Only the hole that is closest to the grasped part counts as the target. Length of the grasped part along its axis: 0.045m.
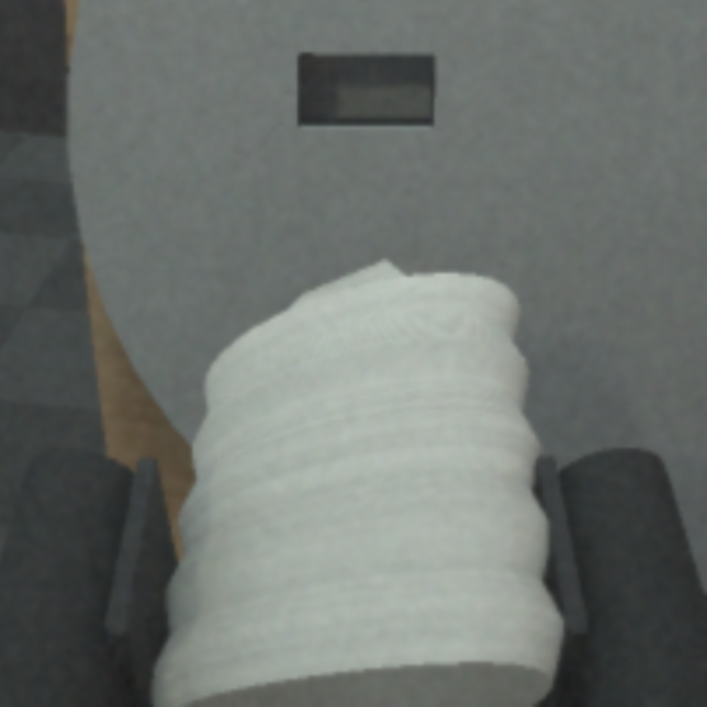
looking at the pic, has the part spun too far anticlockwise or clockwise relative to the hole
anticlockwise
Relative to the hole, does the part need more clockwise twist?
Yes.
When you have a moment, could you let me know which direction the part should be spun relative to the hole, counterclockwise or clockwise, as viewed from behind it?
Clockwise
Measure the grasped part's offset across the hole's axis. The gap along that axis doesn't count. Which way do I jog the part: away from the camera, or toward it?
toward
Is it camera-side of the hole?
No.
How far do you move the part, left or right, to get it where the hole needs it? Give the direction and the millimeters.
0.9 mm right
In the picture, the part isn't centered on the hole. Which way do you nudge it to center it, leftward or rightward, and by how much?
Rightward, 0.9 mm
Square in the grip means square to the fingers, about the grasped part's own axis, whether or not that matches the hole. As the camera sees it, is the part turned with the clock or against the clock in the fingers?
against
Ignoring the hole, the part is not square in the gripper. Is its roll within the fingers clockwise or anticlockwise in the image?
Anticlockwise
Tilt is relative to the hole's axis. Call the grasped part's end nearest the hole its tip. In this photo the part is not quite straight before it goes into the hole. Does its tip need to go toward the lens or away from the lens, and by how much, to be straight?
Away from the lens, 14°
